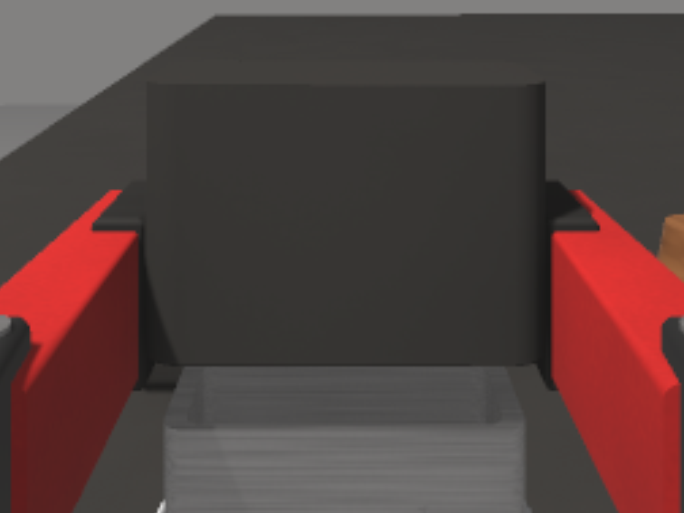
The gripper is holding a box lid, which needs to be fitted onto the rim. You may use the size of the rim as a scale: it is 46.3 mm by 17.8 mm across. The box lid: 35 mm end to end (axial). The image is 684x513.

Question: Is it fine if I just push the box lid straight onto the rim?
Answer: Yes. It's lined up and straight, so slide it straight on.
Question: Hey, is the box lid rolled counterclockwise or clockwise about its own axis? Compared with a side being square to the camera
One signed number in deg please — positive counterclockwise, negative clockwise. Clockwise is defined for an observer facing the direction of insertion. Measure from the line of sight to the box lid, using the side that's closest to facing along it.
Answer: 0
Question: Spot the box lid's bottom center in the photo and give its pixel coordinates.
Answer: (345, 326)
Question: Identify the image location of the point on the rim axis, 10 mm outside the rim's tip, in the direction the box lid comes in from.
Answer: (344, 318)
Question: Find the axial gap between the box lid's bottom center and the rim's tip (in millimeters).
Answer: 9 mm
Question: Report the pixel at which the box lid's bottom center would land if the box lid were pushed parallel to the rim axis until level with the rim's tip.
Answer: (345, 392)
